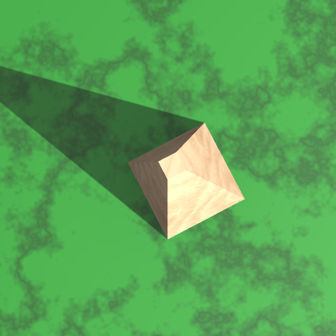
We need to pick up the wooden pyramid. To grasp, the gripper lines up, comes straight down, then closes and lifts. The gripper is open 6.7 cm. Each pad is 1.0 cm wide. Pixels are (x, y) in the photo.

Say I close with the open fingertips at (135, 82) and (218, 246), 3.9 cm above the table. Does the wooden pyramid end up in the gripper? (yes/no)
yes
